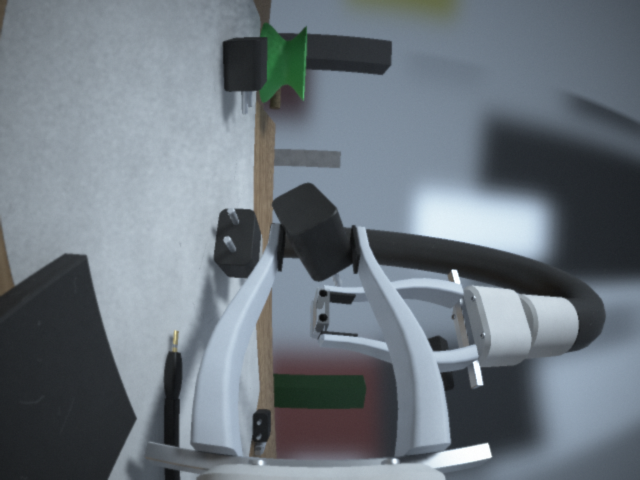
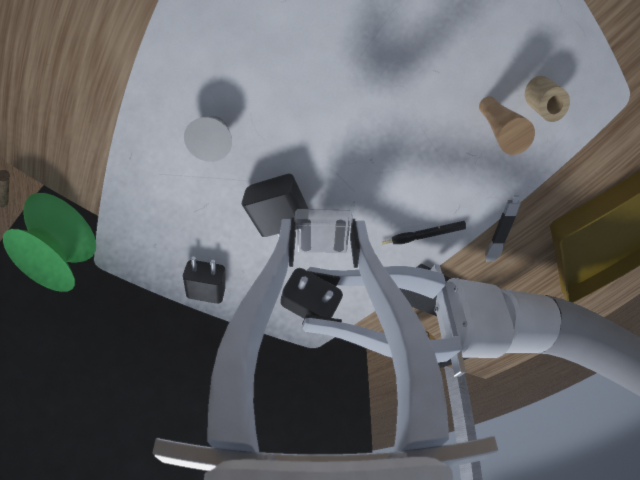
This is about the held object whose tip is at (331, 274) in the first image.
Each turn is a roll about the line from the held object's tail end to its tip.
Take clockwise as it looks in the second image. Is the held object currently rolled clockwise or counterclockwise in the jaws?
clockwise
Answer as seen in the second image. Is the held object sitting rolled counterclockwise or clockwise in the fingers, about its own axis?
clockwise
